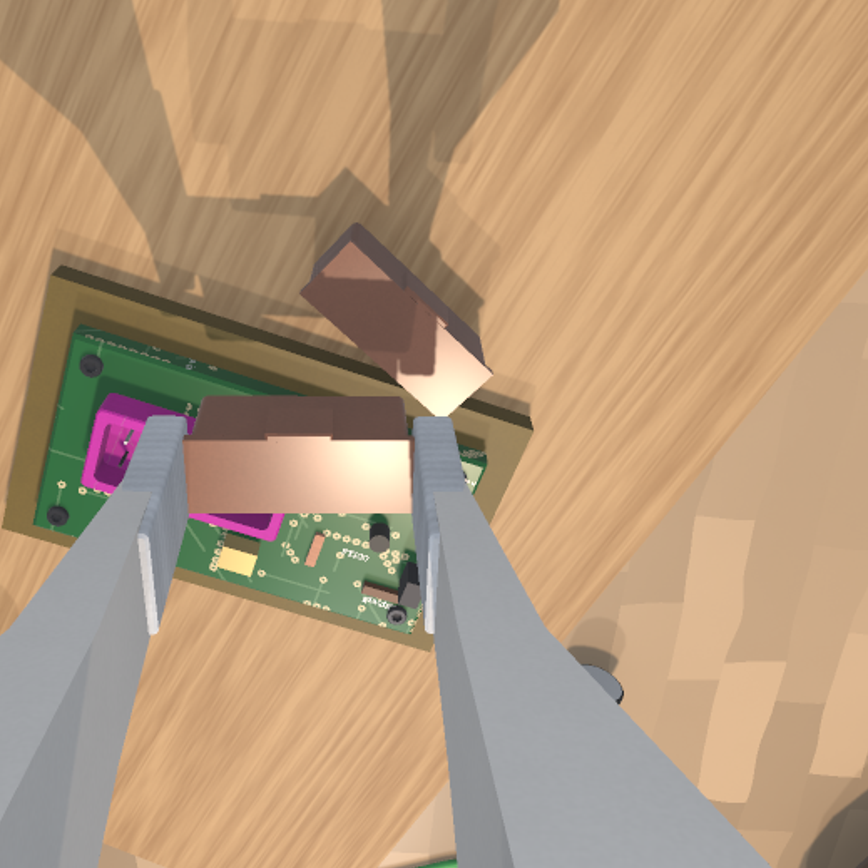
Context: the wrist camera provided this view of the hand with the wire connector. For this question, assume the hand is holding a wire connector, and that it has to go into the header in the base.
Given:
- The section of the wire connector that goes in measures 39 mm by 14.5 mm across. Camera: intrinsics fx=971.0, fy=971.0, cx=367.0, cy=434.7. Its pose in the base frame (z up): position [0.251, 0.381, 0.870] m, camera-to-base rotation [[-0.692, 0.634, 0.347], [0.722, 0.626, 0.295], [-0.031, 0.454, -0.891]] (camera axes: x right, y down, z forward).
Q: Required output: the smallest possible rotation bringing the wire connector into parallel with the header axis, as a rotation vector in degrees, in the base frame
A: [2, 2, 0]
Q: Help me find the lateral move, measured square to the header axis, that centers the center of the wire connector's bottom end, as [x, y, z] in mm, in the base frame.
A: [31.6, -6.4, 0.0]
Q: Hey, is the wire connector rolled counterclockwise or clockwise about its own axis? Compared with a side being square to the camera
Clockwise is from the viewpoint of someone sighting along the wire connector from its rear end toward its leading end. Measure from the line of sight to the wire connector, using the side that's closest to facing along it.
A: counterclockwise
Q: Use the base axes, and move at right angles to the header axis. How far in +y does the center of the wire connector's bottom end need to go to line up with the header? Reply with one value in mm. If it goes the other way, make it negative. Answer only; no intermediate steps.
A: -6
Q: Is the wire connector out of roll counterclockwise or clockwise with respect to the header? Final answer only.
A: counterclockwise
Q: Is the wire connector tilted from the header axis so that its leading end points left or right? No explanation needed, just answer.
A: left
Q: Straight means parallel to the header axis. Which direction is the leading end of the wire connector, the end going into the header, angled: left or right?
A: left
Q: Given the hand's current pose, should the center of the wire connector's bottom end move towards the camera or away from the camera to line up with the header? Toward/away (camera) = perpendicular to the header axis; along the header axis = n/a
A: away
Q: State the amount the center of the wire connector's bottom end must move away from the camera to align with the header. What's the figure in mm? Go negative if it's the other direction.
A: 26
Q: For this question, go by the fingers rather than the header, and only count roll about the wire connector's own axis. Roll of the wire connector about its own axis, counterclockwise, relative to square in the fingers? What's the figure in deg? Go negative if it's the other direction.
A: 0.0
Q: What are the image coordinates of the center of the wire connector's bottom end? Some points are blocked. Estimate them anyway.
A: (303, 428)
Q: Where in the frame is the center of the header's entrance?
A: (188, 478)
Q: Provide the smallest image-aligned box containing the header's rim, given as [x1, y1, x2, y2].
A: [92, 421, 285, 531]
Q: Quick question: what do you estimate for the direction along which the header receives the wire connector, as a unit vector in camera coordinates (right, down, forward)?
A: [0.03, -0.45, 0.89]
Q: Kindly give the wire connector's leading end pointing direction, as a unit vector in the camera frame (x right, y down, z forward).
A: [-0.02, -0.46, 0.89]
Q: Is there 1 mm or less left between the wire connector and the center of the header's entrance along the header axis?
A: no
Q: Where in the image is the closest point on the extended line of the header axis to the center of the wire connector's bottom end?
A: (177, 507)
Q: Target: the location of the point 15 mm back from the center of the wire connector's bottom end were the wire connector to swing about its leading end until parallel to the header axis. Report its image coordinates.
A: (296, 465)
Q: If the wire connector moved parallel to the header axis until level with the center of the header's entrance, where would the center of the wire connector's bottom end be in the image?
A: (308, 402)
